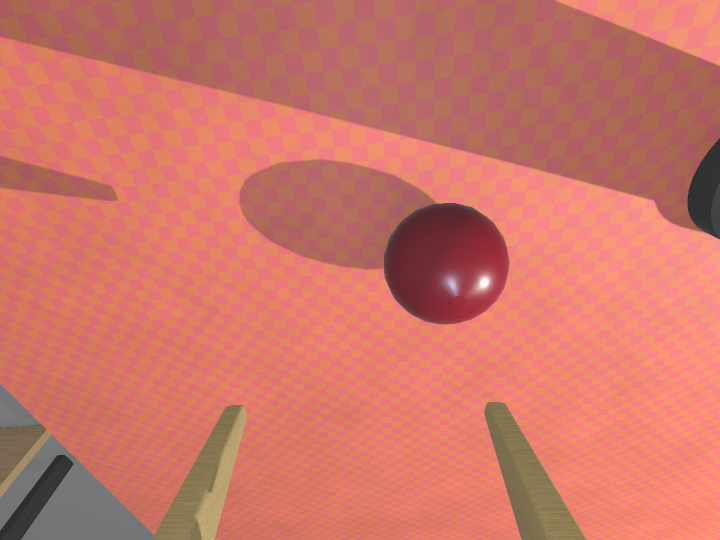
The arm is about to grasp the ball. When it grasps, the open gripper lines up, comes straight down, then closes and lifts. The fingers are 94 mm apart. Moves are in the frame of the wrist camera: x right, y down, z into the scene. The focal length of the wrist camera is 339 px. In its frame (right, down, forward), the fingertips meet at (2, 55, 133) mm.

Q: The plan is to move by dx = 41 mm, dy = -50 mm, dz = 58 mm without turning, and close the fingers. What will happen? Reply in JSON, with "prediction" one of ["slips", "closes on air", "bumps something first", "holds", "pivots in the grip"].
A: {"prediction": "holds"}

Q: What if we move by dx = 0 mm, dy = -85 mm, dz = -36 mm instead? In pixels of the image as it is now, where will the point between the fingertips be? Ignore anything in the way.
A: (366, 163)

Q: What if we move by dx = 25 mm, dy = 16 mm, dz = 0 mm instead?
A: (429, 451)

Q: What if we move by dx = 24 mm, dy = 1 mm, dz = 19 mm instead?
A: (418, 394)
